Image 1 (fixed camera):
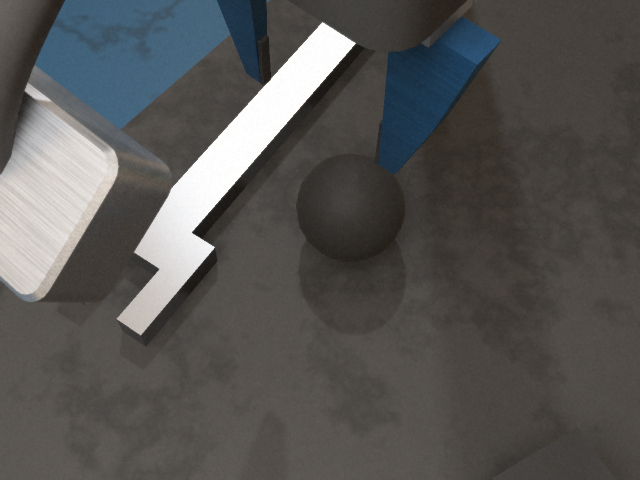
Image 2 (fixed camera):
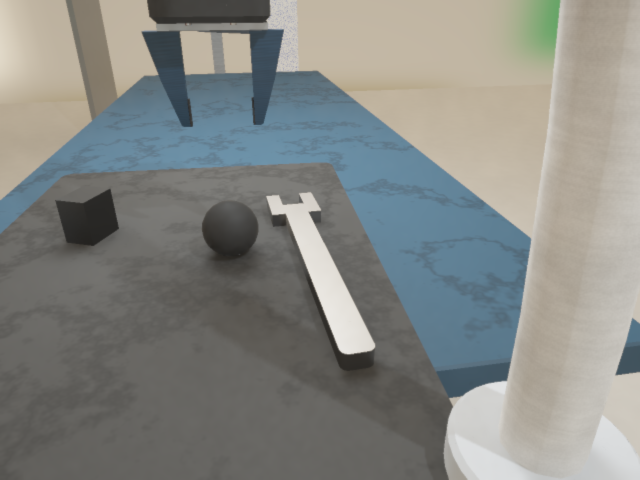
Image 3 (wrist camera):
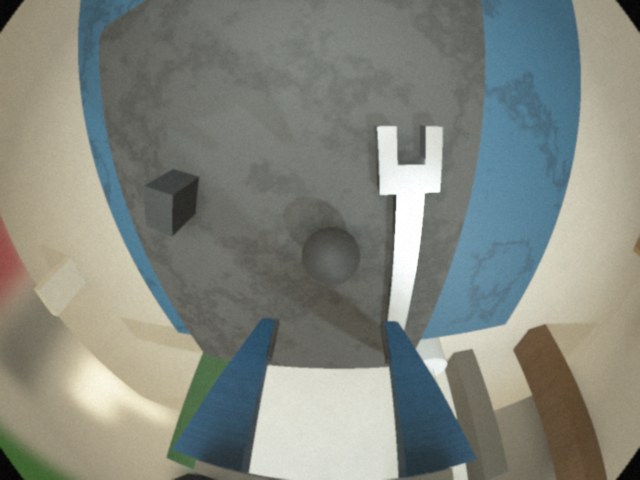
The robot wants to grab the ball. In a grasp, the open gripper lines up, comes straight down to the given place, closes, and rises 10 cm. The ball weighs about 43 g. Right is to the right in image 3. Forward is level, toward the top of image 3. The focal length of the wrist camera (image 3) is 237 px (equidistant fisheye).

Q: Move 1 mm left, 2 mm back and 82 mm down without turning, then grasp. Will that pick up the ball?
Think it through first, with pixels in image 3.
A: Open fingertips: (297, 239) and (363, 240)
Their height above the table: 33 mm
Way in: clear.
The fingers overlap it by 9 mm from their tips.
They only catch its edge, so the first finger pushes it aside.
Answer: No

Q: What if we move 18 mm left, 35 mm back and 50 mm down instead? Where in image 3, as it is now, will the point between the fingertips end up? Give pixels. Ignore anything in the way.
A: (306, 298)

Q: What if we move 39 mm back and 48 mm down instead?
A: (329, 304)

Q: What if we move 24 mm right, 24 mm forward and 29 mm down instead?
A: (375, 255)

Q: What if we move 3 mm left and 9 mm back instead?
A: (324, 333)

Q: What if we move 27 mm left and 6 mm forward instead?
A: (276, 312)

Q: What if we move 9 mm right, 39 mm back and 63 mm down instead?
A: (340, 292)

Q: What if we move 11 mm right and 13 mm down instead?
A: (349, 305)

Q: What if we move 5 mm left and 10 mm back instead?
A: (321, 333)
